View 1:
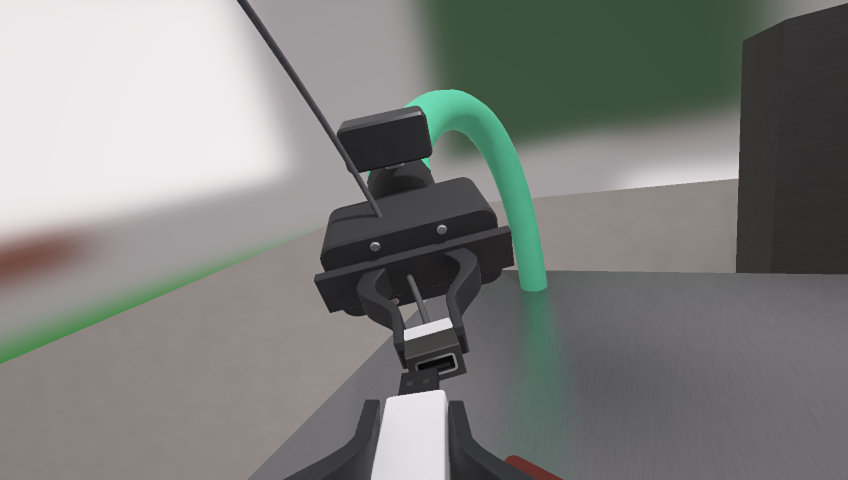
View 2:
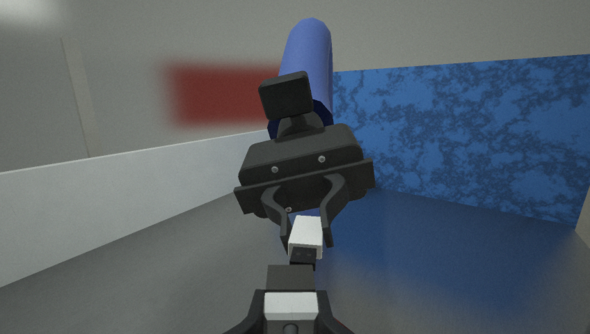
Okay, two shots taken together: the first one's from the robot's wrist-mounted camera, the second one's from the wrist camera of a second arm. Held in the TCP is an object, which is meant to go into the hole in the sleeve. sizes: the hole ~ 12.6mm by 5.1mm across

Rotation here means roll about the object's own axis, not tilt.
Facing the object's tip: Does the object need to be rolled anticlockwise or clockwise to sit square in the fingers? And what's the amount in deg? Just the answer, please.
Anticlockwise, 14°
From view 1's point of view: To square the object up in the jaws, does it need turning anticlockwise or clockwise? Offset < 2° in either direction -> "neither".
Clockwise
